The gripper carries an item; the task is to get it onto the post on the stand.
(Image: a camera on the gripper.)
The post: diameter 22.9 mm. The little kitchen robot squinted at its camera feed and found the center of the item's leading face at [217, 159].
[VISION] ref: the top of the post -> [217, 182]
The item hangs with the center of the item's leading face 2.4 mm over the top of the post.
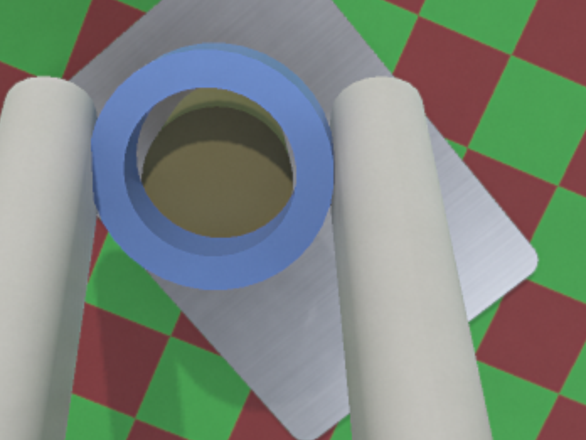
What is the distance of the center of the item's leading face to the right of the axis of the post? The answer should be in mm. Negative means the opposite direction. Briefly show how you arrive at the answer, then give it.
Leading end at [217, 159], post at [217, 182]
Gap along the axis ≈ 2.4 mm
Pushed straight on, it lands at [217, 157]
Its miss has a component of 0.7 px right
Scale that way ≈ 6.66 px/mm
Offset = 0.7 / 6.66 = 0.1 mm
Answer: +0.1
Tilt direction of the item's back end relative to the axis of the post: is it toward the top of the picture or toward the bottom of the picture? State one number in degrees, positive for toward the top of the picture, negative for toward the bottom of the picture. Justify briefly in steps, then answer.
Leading end at [217, 159]
10 mm back along its center line: [206, 178]
If it were straight, that would be at [214, 173]
The difference has a component of 4.9 px toward the bottom of the picture
At about 7.2 px/mm, that's 4.9 / 7.2 = 0.7 mm
Its back end leans asin(0.7 / 10) = 4° that way, so its leading end points toward the top of the picture
Answer: -4
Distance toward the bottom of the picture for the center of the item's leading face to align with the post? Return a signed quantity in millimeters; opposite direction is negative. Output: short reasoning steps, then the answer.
Leading end at [217, 159], post at [217, 182]
Gap along the axis ≈ 2.4 mm
Pushed straight on, it lands at [217, 157]
Its miss has a component of 25.1 px toward the top of the picture
Scale that way ≈ 6.54 px/mm
Offset = 25.1 / 6.54 = 3.8 mm
Answer: +3.8
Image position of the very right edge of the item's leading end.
[334, 163]
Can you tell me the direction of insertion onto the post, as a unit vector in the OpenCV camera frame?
[0.01, -0.17, 0.98]
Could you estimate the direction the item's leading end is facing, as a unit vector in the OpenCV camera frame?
[0.12, -0.24, 0.96]
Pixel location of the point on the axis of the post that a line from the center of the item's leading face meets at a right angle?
[216, 185]
